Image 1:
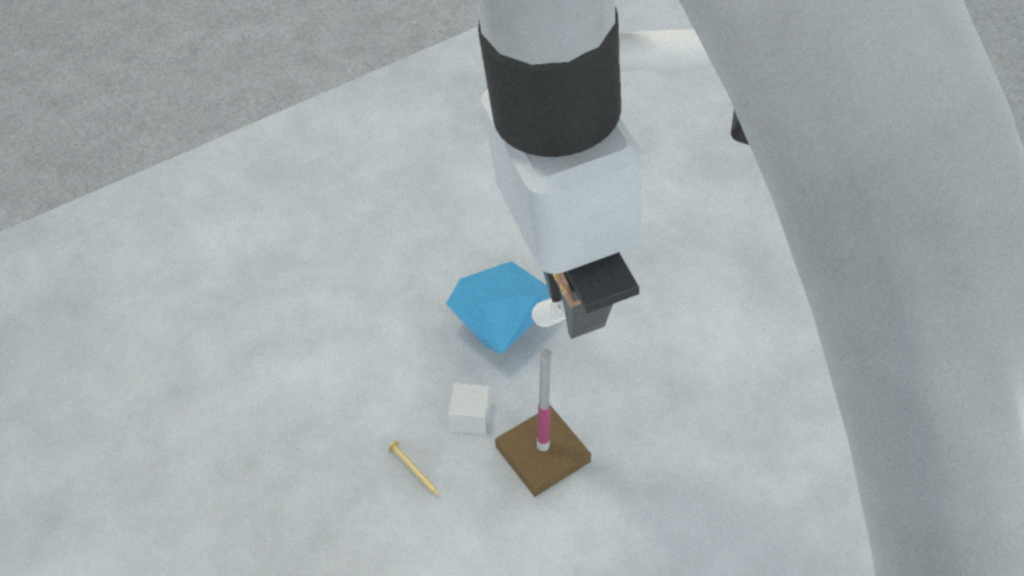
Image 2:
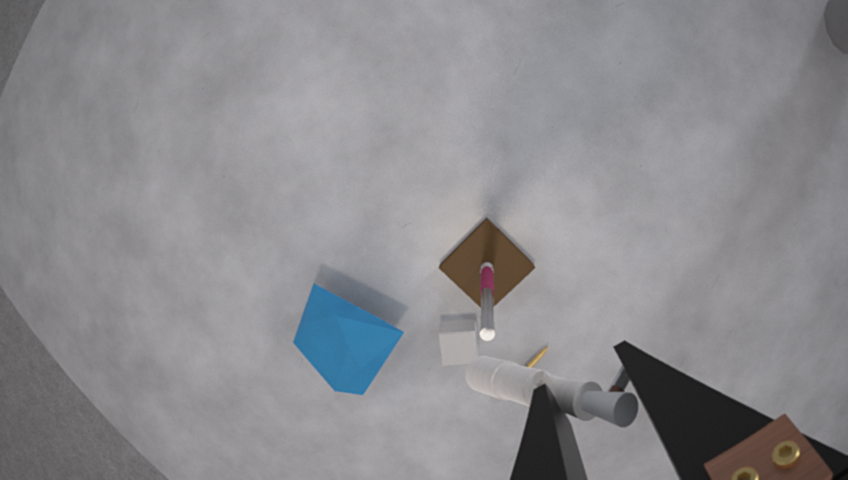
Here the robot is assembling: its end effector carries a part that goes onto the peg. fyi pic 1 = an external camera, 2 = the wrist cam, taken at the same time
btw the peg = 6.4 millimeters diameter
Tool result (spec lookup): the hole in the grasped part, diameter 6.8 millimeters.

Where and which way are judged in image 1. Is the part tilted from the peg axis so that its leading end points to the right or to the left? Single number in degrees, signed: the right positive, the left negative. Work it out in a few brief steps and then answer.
Leading end at [543, 314]
30 mm back along its center line: [557, 309]
If it were straight, that would be at [544, 279]
The difference has a component of 13.9 px to the right
At about 1.92 px/mm, that's 13.9 / 1.92 = 7.2 mm
Its back end leans asin(7.2 / 30) = 14° that way, so its leading end points to the left
Final answer: -14
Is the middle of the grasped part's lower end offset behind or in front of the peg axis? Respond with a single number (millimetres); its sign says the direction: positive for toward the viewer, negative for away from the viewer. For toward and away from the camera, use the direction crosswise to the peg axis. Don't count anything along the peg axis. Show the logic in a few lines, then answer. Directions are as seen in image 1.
Image 1: leading end at [543, 314], peg at [545, 352]
Image 2: leading end at [481, 373], peg at [487, 334]
Let g be the gap along the axis, d the offset away from image 1's camera, and s the offset to the right in image 1
s ≈ -1.6 mm
In image 1 it looks 20.9 mm out along the axis: 0.58 g + 0.82 d = 20.9
In image 2 it looks -2.3 mm across the axis (right is positive): -0.99 d - 0.13 s = -2.3
Solving: g = 32.5 mm, d = 2.5 mm
Final answer: -2.5
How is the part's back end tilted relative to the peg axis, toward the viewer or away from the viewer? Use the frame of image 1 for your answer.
Toward
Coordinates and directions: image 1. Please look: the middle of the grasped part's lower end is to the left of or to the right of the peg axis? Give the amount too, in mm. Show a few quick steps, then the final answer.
Leading end at [543, 314], peg at [545, 352]
Gap along the axis ≈ 32.5 mm
Pushed straight on, it lands at [543, 349]
Its miss has a component of 2.9 px to the left
Scale that way ≈ 1.76 px/mm
Offset = 2.9 / 1.76 = 1.6 mm
Final answer: 1.6 mm left
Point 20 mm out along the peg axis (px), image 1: [546, 331]
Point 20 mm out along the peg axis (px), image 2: [487, 354]
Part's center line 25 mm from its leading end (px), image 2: [516, 383]
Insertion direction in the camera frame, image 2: [0.12, -0.22, 0.97]
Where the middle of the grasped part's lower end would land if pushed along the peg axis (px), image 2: [482, 338]
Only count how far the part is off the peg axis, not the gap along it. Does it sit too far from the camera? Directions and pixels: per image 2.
Yes.
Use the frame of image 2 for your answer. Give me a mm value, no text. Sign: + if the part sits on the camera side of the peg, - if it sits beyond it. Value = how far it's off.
-2.0
